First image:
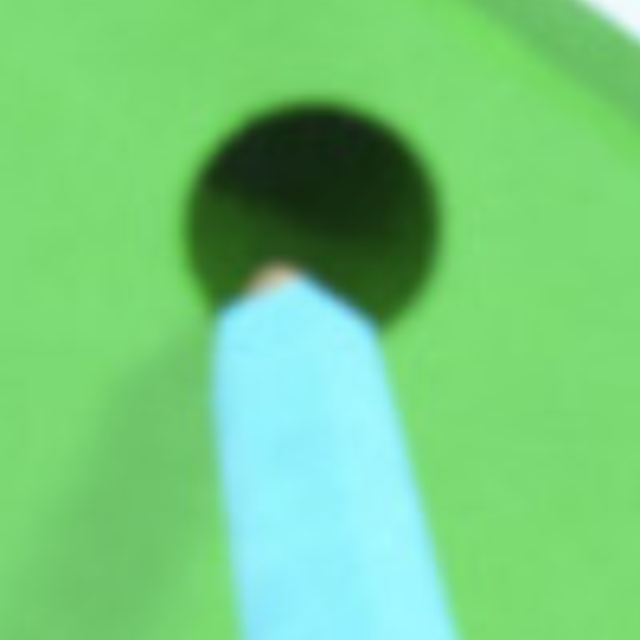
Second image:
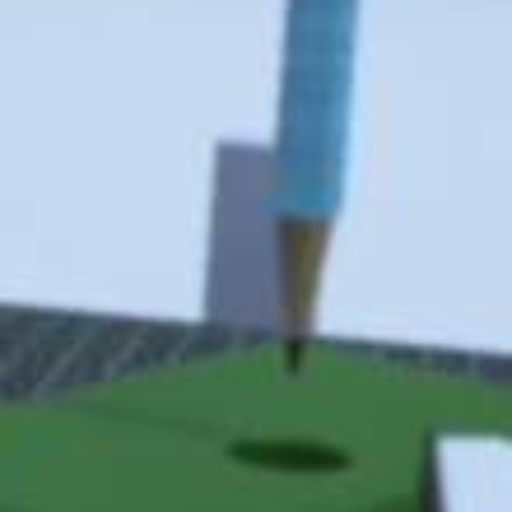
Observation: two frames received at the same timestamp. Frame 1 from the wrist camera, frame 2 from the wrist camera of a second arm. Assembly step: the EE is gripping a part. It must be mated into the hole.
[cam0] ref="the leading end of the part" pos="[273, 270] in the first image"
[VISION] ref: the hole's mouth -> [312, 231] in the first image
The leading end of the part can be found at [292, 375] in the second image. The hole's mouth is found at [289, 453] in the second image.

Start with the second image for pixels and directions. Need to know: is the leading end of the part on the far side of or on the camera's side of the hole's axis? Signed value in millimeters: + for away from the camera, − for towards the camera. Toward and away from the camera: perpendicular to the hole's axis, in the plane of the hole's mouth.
2

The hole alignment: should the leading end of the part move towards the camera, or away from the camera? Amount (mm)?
towards, 2 mm
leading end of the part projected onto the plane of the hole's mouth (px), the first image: [266, 234]
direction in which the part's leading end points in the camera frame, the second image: [-0.08, 1.00, 0.06]
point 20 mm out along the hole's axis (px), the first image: [338, 340]
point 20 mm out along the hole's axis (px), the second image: [305, 247]
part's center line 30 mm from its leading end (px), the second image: [317, 68]

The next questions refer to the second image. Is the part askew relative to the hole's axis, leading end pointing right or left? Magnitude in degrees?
0°
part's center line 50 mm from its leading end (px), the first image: [341, 617]
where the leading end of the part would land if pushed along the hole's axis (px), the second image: [286, 447]
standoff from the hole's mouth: 7 mm

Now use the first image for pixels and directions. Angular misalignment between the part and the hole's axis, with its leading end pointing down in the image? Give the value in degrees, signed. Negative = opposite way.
0
